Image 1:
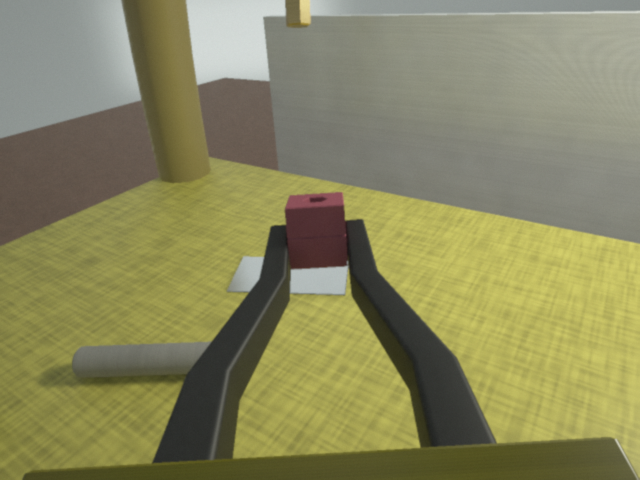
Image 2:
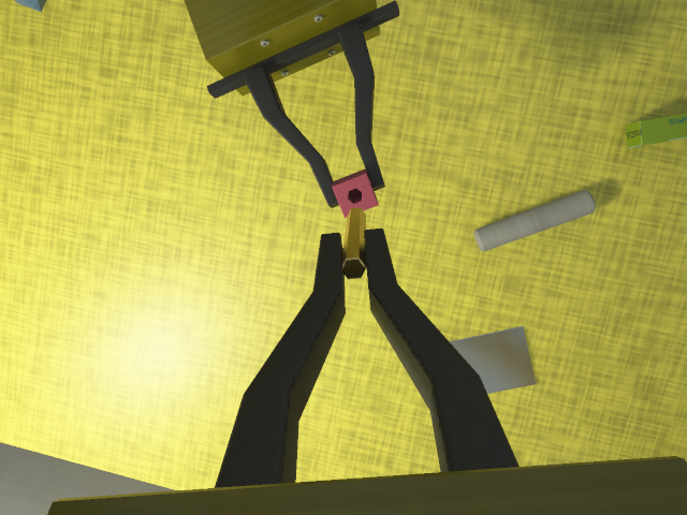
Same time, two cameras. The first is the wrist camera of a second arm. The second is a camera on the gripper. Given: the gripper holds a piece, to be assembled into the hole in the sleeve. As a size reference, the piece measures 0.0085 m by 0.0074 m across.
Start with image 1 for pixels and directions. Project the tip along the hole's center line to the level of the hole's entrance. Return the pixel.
[312, 199]
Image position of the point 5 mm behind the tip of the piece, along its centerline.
[297, 9]
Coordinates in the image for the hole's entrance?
[315, 199]
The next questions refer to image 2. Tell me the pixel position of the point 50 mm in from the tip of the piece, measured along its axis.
[354, 250]
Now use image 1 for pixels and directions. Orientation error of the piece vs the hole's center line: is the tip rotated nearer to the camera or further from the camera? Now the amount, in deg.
Nearer, 2 degrees
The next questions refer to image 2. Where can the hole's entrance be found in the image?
[355, 196]
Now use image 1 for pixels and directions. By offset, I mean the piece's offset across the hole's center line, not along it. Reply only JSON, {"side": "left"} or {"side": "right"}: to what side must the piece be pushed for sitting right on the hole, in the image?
{"side": "right"}
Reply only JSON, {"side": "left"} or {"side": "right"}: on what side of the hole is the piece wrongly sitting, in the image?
{"side": "left"}
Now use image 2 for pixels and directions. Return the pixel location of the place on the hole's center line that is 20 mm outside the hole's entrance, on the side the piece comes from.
[355, 202]
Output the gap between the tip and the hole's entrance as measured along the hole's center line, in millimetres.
59.0 mm
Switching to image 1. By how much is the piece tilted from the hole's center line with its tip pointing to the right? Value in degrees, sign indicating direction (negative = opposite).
-2
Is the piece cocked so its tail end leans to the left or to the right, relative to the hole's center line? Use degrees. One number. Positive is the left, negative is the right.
-2
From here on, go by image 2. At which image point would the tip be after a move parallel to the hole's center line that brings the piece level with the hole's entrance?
[356, 194]
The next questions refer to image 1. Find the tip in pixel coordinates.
[298, 26]
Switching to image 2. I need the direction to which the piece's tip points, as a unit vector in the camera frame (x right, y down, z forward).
[0.04, -0.33, 0.94]
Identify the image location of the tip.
[356, 215]
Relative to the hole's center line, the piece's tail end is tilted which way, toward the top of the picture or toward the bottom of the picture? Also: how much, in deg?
Down, 3 degrees
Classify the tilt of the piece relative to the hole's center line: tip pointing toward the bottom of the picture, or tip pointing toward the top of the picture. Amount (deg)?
Up, 3 degrees
